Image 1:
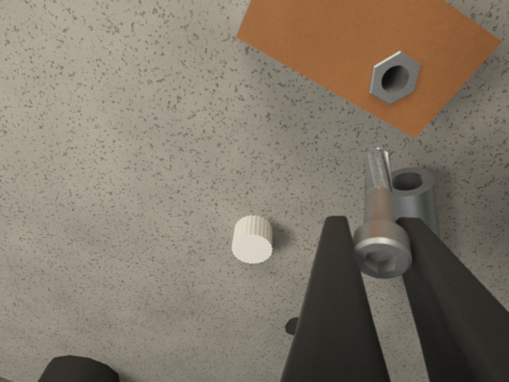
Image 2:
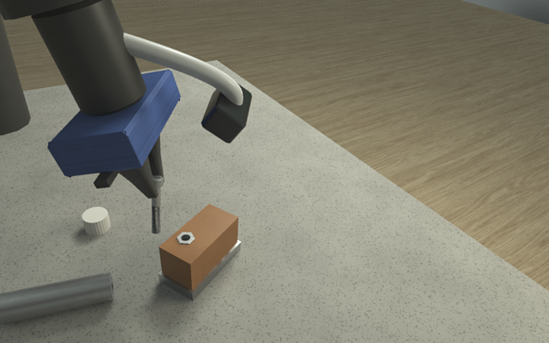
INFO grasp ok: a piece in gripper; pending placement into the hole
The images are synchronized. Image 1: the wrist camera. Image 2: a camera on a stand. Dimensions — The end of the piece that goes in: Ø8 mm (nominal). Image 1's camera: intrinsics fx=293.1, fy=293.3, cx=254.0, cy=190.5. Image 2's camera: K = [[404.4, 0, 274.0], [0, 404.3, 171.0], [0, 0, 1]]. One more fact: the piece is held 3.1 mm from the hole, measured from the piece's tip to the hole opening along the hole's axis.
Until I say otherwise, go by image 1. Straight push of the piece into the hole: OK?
Not yet. Tilt the piece's rear end 15° right, pivoting on its tip. Move the piece 26.3 mm up in the image. Then slide it straight in.
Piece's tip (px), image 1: (377, 157)
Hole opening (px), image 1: (395, 79)
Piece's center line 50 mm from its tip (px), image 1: (380, 254)
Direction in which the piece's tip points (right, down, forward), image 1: [0.32, -0.53, 0.79]
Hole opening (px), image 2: (185, 237)
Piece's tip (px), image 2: (156, 232)
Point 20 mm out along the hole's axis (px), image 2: (184, 221)
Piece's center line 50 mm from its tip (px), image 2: (155, 180)
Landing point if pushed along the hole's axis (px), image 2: (156, 234)
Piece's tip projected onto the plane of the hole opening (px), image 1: (375, 153)
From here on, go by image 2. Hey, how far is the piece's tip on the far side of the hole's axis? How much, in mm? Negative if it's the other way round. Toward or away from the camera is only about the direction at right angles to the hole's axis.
8.8
